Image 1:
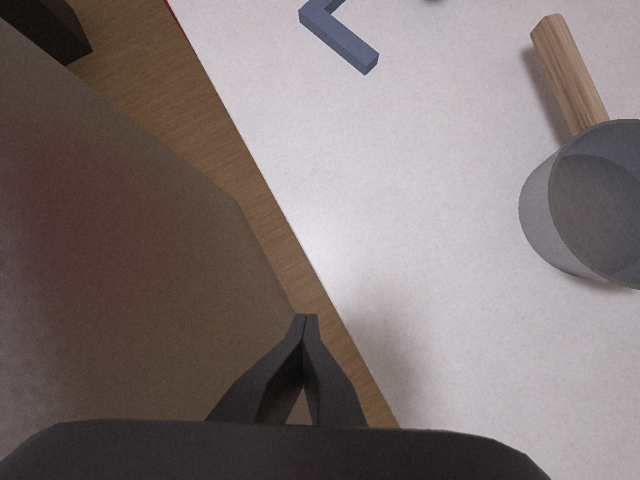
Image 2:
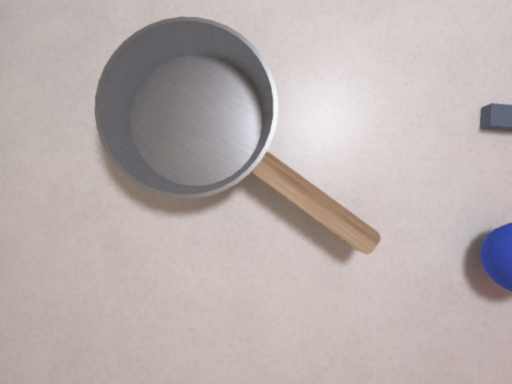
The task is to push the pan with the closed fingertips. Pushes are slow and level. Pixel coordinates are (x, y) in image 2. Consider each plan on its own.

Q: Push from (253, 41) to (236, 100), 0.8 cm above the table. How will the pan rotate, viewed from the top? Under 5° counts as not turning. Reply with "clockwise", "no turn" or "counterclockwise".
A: clockwise

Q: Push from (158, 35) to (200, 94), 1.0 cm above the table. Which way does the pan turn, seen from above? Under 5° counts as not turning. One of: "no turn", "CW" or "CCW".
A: CW

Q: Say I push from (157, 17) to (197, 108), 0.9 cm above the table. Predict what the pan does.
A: It slides along with almost no turn.
